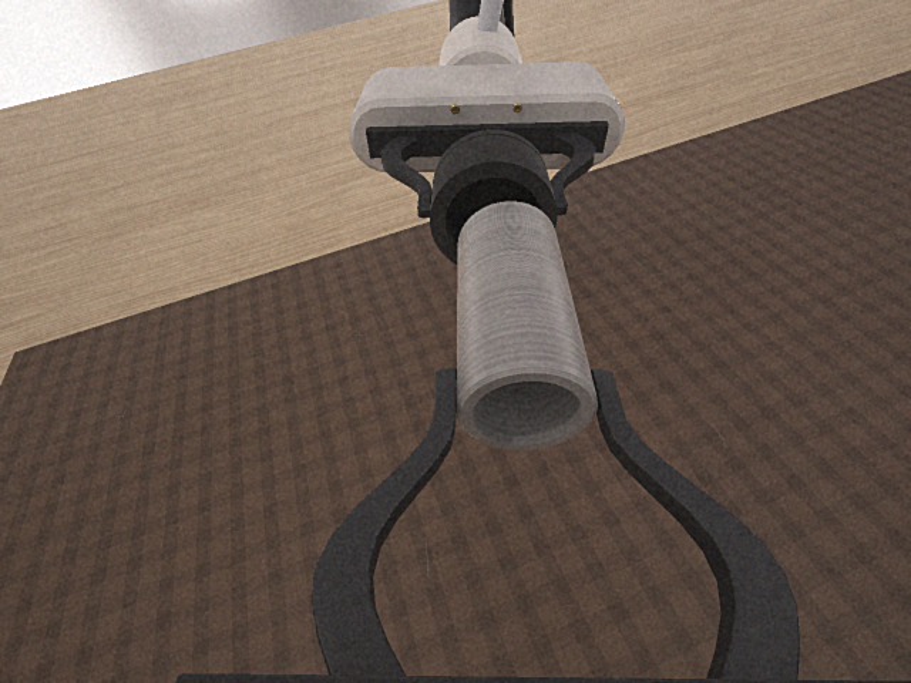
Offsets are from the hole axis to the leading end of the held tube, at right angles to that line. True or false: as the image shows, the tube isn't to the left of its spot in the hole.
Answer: True
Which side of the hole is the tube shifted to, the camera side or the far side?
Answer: The camera side, 3.3 mm.
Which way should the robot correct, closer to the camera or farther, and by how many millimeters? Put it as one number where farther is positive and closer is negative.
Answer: +3.3 mm
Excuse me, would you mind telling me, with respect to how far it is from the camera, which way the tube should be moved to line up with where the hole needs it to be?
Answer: Farther from the camera
